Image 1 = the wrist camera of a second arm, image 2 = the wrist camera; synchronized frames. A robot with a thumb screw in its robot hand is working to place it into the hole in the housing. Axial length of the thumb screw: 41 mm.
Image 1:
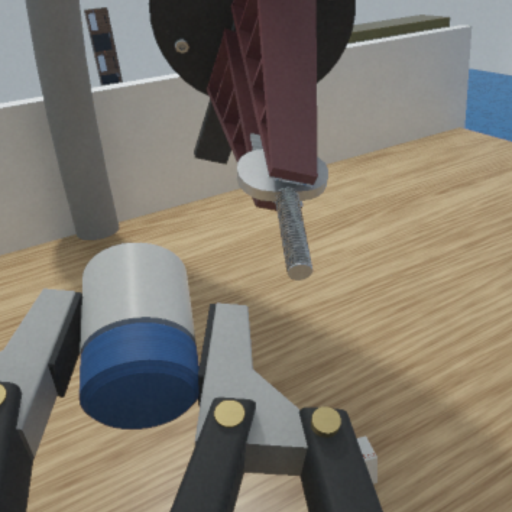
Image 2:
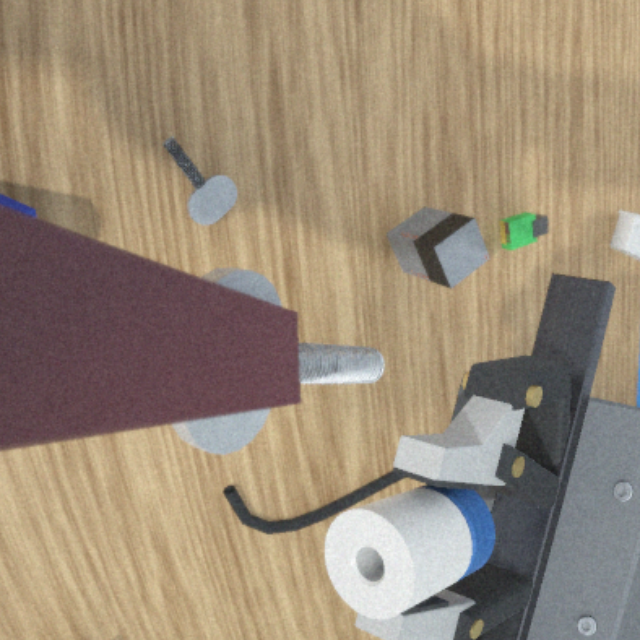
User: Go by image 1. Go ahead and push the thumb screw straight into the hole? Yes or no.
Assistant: No. Swing the thumb screw's rear end 5 degrees left and 3 degrees farther from the camera, pivoting on its tip. Move the thumb screw 34 mm left and 8 mm closer to the camera. Then push it straight in.
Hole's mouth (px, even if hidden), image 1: [136, 279]
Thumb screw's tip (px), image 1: [300, 272]
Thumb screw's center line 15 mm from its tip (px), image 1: [291, 224]
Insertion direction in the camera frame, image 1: [0.23, 0.70, -0.67]
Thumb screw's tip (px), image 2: [370, 365]
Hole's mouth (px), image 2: [367, 565]
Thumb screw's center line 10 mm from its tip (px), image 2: [333, 364]
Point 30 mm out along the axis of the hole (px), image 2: [237, 620]
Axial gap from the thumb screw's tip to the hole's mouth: 0 mm
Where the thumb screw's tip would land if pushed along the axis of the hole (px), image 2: [371, 365]
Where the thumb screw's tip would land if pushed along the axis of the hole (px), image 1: [300, 274]
